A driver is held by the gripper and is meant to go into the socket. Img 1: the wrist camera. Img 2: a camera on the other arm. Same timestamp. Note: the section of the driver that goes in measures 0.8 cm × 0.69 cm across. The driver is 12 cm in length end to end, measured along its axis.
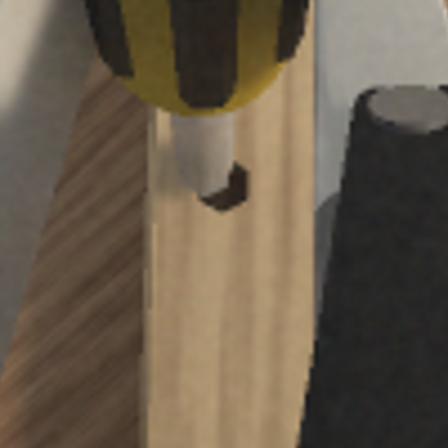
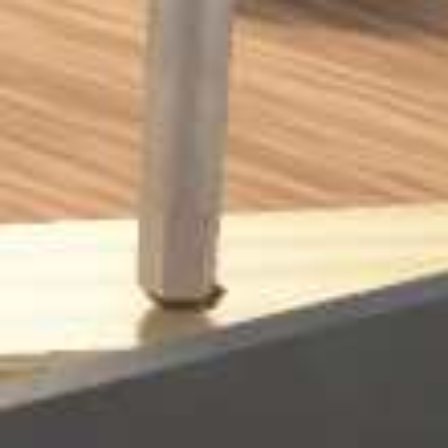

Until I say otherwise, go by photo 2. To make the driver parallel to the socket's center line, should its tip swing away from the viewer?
Yes

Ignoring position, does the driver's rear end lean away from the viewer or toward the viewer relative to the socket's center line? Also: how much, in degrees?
Away, 2.9°
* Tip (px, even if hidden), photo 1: [205, 171]
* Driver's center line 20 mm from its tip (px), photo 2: [186, 98]
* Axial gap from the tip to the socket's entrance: 2.1 mm
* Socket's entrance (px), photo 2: [185, 291]
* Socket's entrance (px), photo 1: [222, 184]
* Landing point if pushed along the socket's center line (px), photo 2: [174, 304]
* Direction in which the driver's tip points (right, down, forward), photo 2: [0.03, 0.85, 0.52]
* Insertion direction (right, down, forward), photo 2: [0.03, 0.83, 0.56]
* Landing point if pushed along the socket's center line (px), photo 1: [206, 174]

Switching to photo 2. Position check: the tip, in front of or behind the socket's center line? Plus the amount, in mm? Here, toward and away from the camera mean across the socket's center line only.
In front, 2.6 mm

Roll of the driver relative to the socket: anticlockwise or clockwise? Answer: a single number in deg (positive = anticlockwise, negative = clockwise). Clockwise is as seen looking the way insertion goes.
0.0

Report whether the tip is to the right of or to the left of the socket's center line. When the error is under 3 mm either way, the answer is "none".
none
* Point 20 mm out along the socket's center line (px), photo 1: [214, 155]
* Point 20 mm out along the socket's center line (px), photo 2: [197, 110]
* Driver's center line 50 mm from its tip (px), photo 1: [200, 84]
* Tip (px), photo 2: [175, 286]

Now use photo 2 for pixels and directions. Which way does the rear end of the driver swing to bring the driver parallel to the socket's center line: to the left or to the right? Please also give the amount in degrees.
Right, 0.5°
